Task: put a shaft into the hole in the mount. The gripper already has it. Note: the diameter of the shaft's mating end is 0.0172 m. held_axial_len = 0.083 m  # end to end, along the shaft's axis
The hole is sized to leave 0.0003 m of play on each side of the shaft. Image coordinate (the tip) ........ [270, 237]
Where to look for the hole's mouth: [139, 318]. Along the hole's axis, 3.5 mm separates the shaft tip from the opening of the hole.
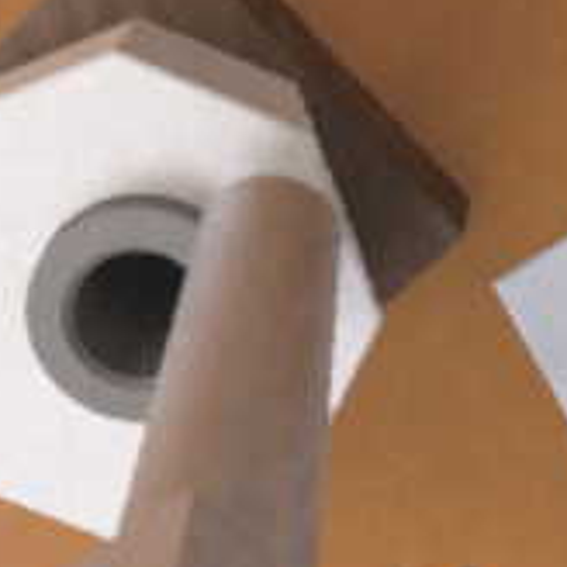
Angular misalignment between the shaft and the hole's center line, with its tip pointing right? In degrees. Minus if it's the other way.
5
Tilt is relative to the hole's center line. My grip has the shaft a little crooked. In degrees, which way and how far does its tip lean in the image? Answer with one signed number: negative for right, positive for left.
-5°
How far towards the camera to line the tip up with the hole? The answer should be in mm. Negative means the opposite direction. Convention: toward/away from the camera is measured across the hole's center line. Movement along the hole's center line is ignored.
-13.2
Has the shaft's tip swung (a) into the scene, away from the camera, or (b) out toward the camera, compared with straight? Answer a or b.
b
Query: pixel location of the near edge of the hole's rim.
[143, 253]
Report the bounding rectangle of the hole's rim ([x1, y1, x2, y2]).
[72, 253, 208, 381]
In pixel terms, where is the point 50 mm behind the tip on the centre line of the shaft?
[218, 539]
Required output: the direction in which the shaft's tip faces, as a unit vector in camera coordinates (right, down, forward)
[0.17, -0.55, 0.82]
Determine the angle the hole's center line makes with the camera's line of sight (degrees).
21 degrees
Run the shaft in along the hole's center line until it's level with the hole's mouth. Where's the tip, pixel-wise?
[269, 229]
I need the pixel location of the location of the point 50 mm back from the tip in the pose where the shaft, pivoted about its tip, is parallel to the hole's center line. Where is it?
[288, 415]
